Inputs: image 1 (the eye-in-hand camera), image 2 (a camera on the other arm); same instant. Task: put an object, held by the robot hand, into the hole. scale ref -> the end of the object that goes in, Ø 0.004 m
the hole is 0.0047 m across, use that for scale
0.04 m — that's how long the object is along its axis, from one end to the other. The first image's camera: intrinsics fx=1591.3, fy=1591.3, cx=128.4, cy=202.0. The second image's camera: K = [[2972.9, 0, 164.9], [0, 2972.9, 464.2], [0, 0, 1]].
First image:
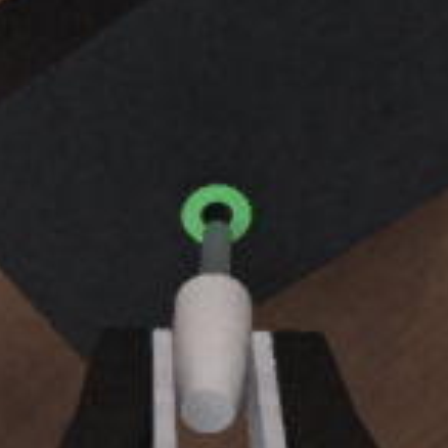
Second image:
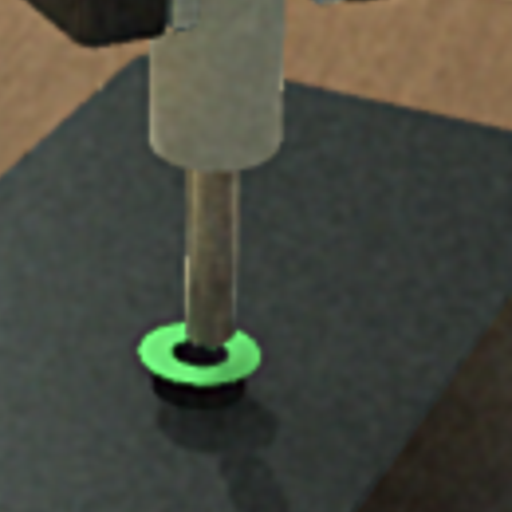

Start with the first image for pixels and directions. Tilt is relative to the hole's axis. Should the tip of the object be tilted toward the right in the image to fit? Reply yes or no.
no
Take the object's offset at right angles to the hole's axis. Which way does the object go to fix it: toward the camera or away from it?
Toward the camera, 1.3 mm.
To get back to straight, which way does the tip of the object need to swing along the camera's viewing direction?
Away from the camera
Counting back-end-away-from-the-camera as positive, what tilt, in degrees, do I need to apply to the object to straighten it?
-2 degrees
